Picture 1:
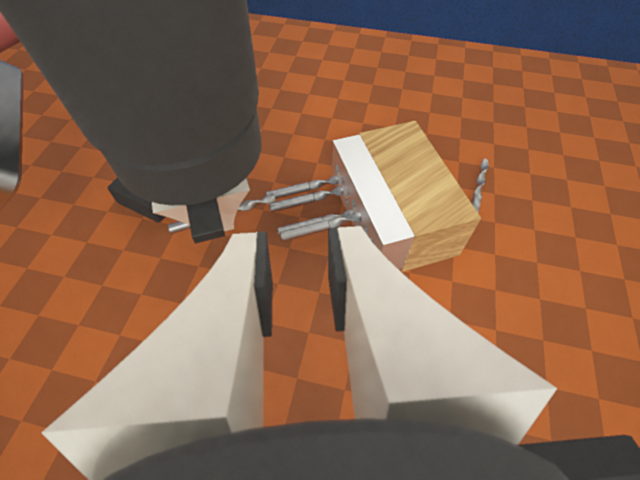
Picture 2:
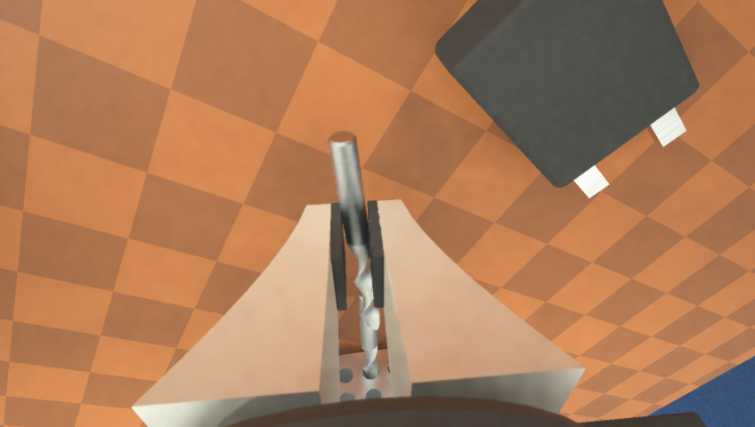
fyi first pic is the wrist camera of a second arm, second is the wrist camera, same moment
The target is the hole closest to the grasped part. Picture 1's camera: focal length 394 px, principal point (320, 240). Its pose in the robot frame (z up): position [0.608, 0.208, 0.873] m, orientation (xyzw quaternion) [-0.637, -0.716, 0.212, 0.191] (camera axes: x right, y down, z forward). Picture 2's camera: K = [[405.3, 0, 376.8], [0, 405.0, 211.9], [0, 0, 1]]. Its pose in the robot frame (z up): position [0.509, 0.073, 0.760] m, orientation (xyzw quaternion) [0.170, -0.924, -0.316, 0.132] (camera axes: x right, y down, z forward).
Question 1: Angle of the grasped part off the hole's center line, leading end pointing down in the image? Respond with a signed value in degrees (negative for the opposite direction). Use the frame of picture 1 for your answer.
-3
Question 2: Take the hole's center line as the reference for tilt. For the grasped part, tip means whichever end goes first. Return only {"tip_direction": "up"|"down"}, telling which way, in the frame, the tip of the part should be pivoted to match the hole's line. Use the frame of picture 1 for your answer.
{"tip_direction": "down"}
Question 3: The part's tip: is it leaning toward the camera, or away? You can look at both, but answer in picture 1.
away
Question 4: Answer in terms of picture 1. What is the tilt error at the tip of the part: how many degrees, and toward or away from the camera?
3° away from the camera
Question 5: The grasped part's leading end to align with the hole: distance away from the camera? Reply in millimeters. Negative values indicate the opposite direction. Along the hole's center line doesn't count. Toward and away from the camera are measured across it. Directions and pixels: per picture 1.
-1
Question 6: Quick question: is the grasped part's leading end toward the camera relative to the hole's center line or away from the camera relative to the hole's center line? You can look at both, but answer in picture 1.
away
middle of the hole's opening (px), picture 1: (342, 180)
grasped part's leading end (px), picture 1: (274, 197)
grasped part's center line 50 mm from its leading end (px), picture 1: (192, 222)
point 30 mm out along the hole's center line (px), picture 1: (296, 191)
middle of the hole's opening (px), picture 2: (374, 396)
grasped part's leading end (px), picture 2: (371, 323)
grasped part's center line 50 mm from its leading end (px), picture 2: (350, 189)
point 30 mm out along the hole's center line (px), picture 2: (372, 351)
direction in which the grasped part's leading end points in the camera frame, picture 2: [0.09, 0.76, 0.64]
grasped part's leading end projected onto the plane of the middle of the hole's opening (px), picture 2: (374, 394)
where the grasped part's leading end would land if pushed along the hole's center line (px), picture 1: (342, 181)
